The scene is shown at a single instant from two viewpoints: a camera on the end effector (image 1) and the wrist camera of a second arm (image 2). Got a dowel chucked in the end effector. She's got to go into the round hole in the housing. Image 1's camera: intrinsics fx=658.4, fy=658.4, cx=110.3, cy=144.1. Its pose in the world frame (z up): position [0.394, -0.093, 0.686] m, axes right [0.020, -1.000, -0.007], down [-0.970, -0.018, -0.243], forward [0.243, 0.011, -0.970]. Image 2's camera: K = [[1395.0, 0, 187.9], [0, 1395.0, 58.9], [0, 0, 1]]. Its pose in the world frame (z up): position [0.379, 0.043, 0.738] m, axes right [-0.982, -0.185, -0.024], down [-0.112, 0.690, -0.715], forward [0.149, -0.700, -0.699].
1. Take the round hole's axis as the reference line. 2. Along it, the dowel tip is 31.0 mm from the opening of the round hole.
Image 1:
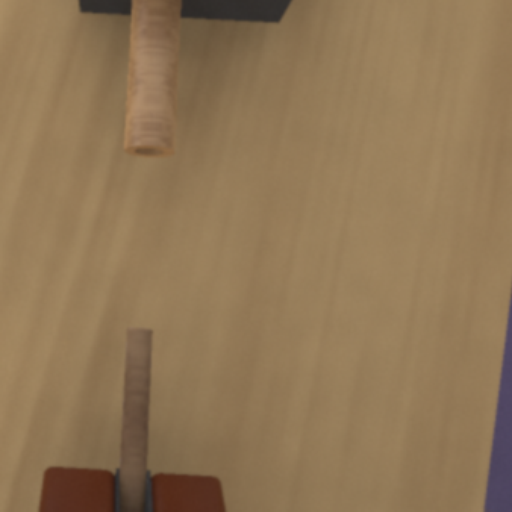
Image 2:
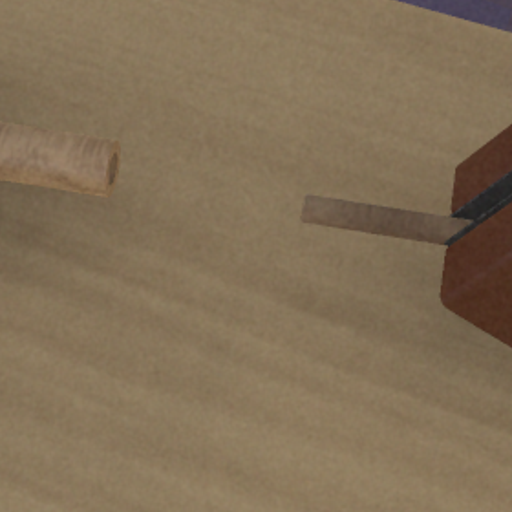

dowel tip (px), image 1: [139, 328]
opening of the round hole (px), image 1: [149, 151]
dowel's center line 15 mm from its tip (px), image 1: [135, 421]
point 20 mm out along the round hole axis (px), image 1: [144, 263]
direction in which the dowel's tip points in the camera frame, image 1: [0.06, -0.97, 0.24]
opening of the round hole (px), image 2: [113, 168]
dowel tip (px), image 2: [303, 208]
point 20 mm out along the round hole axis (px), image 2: [235, 188]
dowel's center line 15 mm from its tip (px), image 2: [398, 223]
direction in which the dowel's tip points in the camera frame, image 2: [-0.97, -0.14, 0.18]
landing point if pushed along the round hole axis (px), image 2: [113, 177]
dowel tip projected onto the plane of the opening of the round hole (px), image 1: [148, 154]
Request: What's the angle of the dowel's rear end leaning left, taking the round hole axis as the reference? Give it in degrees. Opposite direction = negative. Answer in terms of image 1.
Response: 0
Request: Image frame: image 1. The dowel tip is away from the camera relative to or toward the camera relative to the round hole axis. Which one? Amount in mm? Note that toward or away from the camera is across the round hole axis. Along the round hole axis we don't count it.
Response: 2.0 mm away
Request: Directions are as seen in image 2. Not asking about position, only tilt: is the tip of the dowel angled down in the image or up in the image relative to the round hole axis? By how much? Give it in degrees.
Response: 0°
